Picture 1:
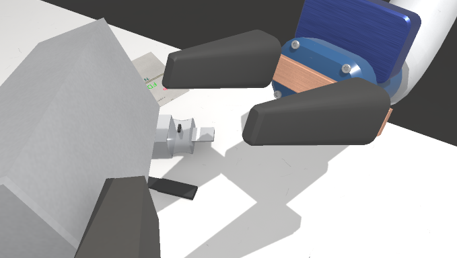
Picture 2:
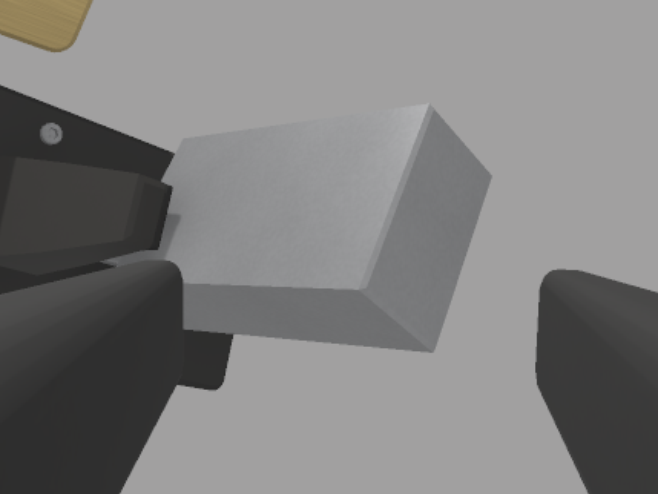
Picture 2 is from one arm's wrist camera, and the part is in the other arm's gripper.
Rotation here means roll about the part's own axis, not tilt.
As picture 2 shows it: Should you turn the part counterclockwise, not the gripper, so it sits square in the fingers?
Yes
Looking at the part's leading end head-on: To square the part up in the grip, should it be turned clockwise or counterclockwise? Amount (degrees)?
16 degrees counterclockwise
